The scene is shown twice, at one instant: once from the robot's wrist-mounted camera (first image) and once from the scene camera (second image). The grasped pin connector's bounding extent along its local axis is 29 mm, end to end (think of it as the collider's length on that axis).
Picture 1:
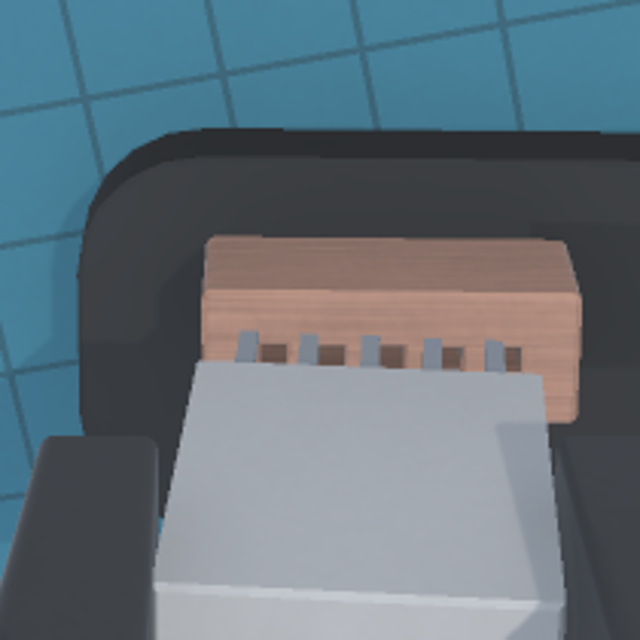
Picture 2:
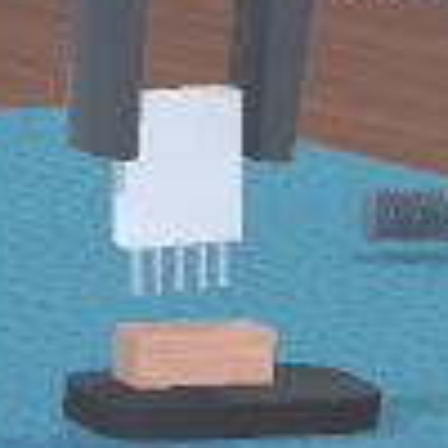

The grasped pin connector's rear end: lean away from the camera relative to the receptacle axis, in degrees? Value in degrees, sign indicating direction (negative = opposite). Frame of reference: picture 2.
-1
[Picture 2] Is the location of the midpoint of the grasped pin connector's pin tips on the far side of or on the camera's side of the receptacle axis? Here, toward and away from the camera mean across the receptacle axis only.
far side
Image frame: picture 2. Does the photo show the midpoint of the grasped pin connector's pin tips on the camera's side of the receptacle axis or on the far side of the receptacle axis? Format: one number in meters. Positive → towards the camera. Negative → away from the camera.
-0.0025
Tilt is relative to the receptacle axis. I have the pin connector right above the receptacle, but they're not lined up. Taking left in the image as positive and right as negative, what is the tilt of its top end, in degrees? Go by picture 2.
3°
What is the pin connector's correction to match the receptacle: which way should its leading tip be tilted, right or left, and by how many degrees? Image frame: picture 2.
Left, 3 degrees
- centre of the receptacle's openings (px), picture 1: (390, 359)
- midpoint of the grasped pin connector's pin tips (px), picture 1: (370, 344)
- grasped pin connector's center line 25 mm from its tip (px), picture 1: (358, 588)
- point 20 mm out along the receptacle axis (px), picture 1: (408, 542)
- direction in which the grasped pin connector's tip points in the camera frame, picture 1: [0.09, -0.27, 0.96]
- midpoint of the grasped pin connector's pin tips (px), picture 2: (179, 290)
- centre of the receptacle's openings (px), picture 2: (195, 325)
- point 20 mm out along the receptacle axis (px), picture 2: (202, 189)
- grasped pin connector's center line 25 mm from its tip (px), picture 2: (177, 119)
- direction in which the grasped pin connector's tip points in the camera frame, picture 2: [0.01, 0.92, 0.39]
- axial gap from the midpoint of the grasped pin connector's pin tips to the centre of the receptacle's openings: 0.0046 m
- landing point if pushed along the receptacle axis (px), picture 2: (177, 321)
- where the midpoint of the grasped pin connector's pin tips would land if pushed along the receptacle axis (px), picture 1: (368, 308)
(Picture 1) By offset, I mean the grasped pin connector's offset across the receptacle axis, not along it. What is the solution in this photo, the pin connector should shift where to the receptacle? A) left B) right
B
